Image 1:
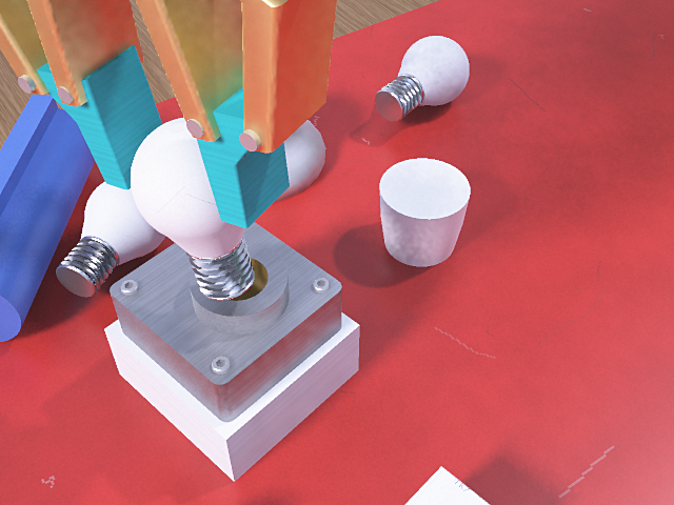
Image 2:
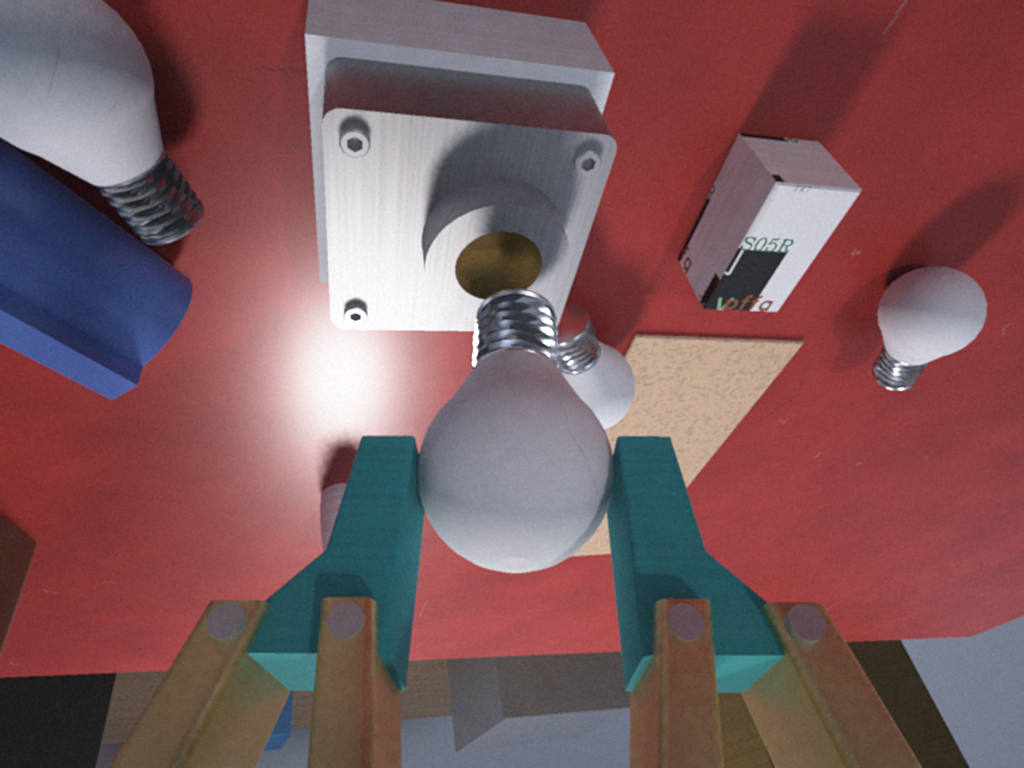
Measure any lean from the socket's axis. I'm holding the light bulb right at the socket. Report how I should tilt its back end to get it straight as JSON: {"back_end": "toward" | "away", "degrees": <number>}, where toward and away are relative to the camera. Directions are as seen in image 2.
{"back_end": "away", "degrees": 2}

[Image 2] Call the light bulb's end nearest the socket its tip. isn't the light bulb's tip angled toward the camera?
no

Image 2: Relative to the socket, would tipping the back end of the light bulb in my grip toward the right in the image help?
Yes

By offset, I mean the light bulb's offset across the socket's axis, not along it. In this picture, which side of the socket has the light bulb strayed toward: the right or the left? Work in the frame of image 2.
It has strayed toward the right.

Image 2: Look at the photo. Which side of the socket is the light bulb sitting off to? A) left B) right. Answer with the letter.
B

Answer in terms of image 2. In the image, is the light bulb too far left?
No

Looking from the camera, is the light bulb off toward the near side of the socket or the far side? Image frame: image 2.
Far side
